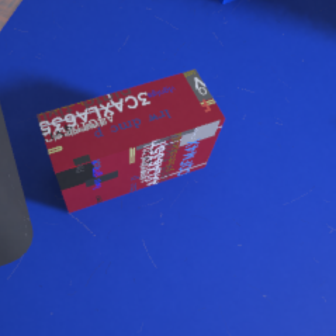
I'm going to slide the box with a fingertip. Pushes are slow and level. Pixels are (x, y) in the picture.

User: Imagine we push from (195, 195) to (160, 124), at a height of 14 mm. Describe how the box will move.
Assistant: It slides, and turns counterclockwise by about 45° (seen from above).
